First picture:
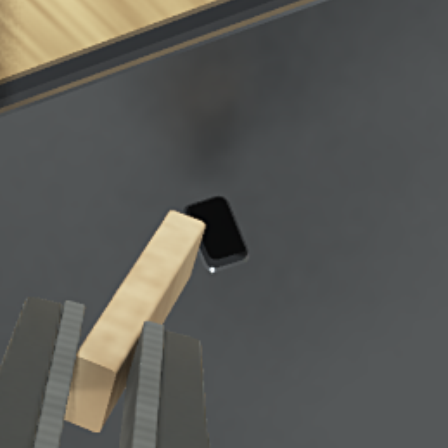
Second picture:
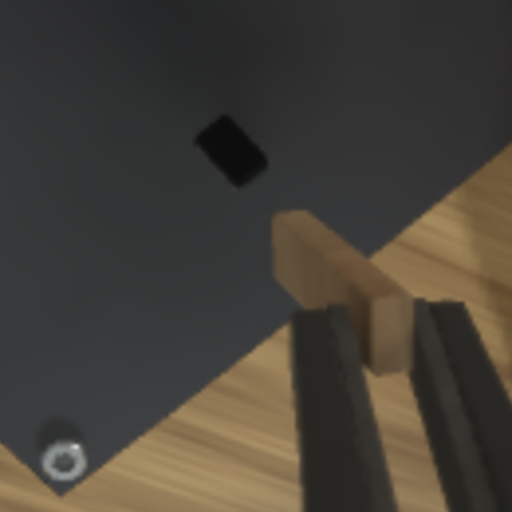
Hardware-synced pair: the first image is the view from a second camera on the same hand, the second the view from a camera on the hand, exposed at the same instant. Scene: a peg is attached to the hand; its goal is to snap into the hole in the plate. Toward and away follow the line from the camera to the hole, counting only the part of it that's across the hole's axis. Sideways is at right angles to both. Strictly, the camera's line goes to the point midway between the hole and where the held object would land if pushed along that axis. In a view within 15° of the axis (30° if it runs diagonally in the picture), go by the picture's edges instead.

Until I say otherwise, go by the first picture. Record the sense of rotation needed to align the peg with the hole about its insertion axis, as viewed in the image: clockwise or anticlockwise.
anticlockwise
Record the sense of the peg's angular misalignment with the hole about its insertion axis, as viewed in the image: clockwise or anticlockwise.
clockwise
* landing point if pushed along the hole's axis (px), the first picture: (195, 187)
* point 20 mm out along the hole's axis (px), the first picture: (200, 304)
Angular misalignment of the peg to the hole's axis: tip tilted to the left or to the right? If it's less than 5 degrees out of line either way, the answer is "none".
right
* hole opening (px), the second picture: (232, 152)
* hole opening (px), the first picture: (216, 234)
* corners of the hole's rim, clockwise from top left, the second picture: (192, 141), (226, 112), (271, 164), (237, 192)
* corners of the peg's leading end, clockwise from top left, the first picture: (169, 209), (206, 223), (189, 280), (153, 266)
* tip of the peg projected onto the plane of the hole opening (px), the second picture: (266, 189)
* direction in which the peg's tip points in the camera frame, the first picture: [0.33, -0.48, 0.81]
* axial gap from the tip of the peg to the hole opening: 17.6 mm
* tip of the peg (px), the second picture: (290, 244)
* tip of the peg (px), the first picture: (179, 245)
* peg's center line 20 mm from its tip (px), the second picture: (350, 297)
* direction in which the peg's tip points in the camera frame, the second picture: [-0.20, -0.25, 0.95]
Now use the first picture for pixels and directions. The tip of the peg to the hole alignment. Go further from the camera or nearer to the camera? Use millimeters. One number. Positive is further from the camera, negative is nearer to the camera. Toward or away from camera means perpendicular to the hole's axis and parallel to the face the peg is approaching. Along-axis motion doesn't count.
5.9
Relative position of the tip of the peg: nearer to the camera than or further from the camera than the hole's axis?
nearer
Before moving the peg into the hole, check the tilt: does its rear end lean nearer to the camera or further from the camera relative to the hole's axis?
further
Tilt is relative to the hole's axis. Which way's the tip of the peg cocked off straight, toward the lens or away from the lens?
Toward
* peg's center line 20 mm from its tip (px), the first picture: (125, 333)
